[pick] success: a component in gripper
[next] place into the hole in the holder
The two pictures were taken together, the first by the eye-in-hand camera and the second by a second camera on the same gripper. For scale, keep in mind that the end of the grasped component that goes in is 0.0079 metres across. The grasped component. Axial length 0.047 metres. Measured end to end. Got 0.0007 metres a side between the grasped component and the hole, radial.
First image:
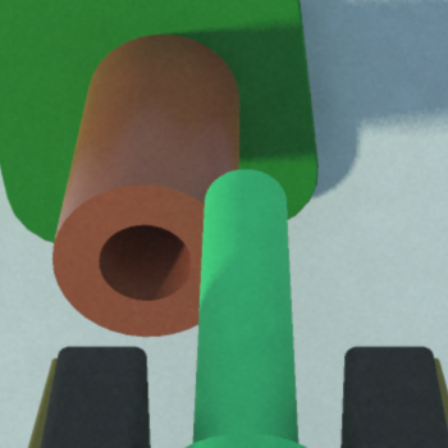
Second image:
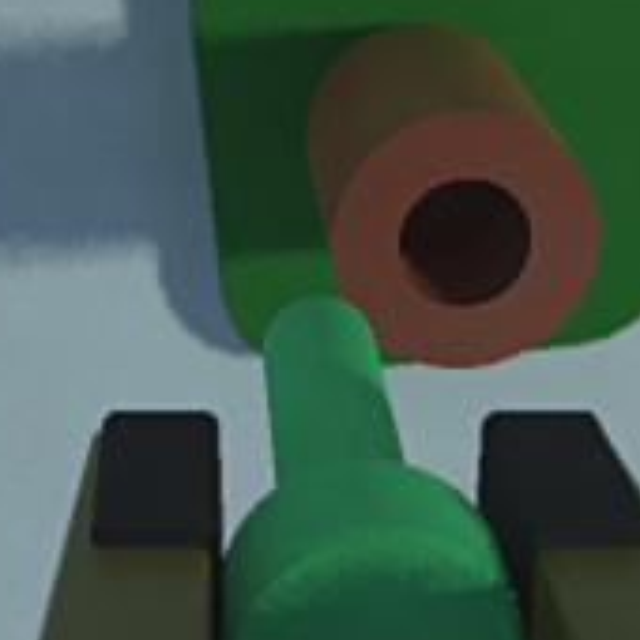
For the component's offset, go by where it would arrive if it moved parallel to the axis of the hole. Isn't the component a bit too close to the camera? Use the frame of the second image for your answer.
No
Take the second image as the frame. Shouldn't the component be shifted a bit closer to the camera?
Yes
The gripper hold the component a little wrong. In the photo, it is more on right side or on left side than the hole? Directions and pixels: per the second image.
Left side
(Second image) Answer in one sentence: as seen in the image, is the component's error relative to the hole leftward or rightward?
Its error is leftward.
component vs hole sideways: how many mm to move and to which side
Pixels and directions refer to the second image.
11.9 mm, right
